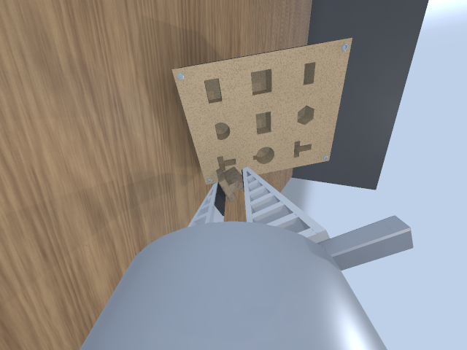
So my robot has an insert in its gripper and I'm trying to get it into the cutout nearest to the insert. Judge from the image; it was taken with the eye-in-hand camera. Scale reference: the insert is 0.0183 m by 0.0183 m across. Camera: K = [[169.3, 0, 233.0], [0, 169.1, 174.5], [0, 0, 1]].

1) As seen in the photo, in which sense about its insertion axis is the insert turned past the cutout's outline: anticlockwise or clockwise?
anticlockwise
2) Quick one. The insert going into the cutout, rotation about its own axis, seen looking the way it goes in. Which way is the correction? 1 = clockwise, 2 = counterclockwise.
1
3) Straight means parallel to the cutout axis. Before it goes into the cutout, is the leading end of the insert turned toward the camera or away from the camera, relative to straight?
away
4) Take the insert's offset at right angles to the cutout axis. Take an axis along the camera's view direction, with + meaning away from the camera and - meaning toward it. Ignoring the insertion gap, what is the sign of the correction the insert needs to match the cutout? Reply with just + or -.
-
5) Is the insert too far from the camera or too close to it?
Too far from the camera, by 5.9 mm.
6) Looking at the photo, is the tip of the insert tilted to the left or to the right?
To the left.
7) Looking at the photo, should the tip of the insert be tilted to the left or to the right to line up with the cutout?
To the right.
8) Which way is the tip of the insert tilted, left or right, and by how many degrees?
Left, 4 degrees
